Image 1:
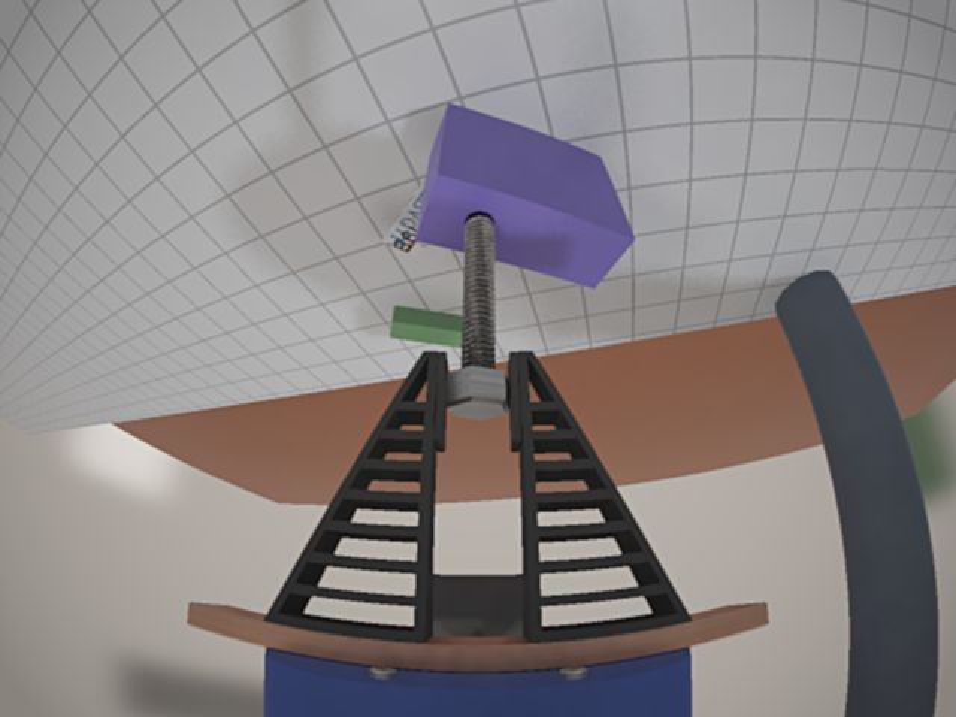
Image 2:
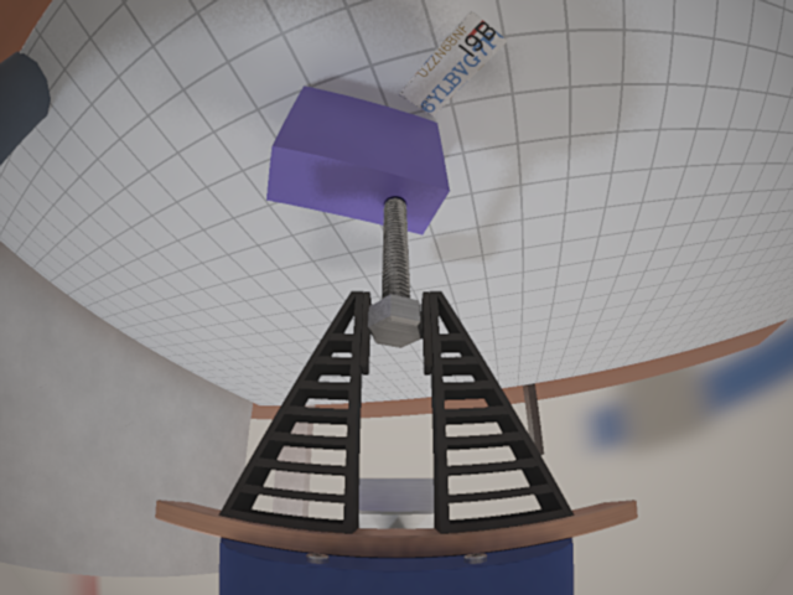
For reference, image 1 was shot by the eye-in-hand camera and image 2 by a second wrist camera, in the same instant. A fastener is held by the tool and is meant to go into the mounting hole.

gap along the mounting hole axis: 2 mm
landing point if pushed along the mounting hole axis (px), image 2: (395, 204)
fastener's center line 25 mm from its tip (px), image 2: (395, 246)
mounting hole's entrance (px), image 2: (395, 204)

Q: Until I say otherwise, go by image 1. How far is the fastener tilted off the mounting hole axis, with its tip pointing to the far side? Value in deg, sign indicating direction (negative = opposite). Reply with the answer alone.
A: -7

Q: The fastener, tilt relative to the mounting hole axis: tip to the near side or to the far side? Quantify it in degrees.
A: 7° to the near side

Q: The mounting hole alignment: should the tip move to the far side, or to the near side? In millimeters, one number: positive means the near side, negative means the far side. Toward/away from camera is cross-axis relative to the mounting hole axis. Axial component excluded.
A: 0
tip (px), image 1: (479, 225)
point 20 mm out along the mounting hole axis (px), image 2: (395, 238)
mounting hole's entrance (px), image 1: (479, 222)
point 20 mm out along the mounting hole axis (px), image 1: (479, 262)
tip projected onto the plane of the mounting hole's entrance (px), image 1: (479, 222)
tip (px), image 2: (395, 207)

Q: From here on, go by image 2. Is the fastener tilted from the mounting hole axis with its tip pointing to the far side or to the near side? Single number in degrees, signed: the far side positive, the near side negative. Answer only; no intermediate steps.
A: 7

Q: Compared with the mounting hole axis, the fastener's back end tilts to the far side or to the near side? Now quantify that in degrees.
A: 7° to the near side
